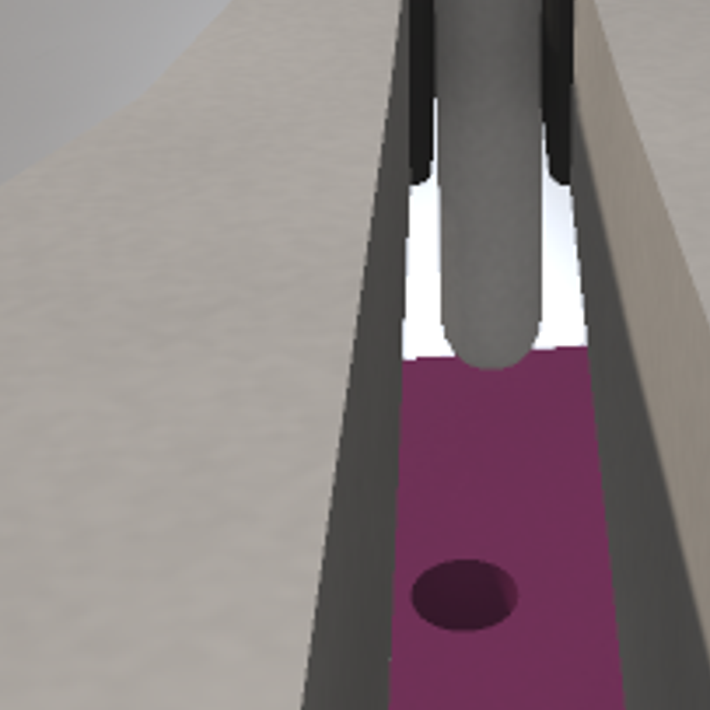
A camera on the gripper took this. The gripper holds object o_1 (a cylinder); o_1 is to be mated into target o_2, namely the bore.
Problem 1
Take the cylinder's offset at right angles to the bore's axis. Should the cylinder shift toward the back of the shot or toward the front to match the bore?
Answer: Toward the back
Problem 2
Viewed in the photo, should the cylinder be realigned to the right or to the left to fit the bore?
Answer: Left
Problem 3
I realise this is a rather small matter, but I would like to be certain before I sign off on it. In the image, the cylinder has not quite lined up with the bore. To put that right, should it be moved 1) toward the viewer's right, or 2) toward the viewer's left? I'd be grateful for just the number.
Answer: 2
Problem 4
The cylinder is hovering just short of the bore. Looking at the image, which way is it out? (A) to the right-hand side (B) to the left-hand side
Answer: A
